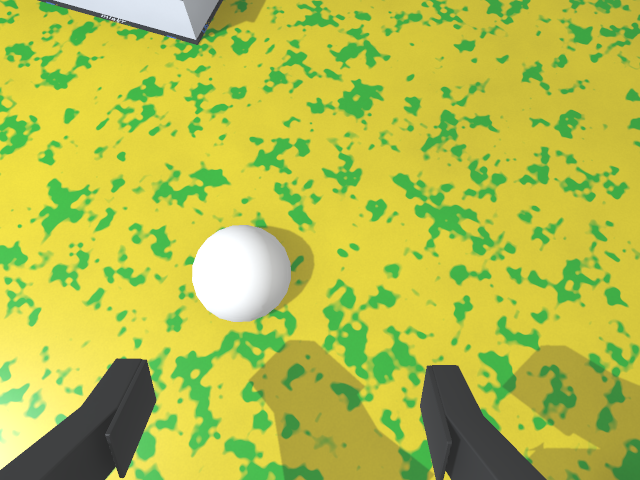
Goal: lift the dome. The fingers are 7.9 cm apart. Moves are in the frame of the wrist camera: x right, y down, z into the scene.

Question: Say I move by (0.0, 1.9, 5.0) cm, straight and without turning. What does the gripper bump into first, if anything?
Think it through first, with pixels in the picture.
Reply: Path of the gripper's tip: (287, 382) to (296, 390)
Height above the table: 3.7 cm to -1.7 cm
After 3.1 cm, a finger hits the table at (162, 401).
Answer: The table

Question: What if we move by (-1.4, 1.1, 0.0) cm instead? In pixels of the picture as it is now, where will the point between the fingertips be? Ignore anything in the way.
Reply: (240, 420)
